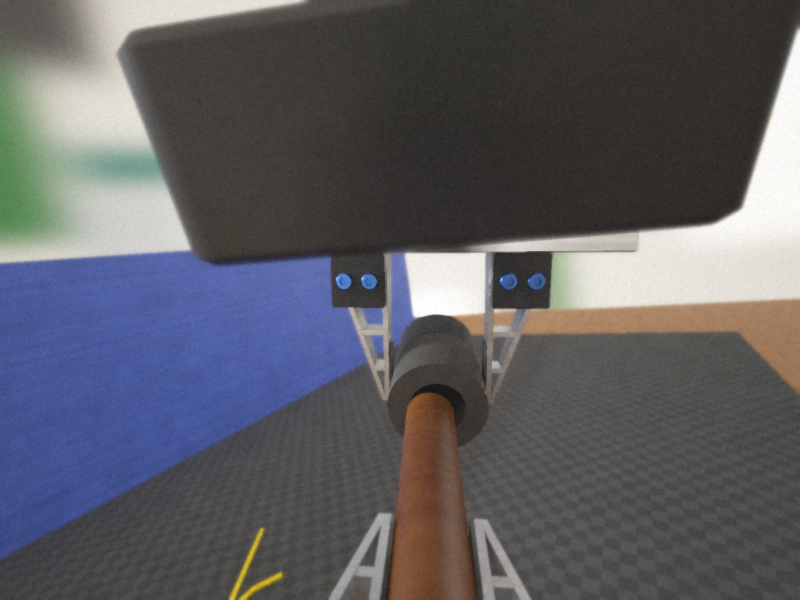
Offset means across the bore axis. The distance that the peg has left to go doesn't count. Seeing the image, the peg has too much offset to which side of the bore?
The left

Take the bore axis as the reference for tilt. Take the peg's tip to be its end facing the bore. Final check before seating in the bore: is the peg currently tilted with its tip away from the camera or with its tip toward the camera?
It is tilted with its tip 3° away from the camera.
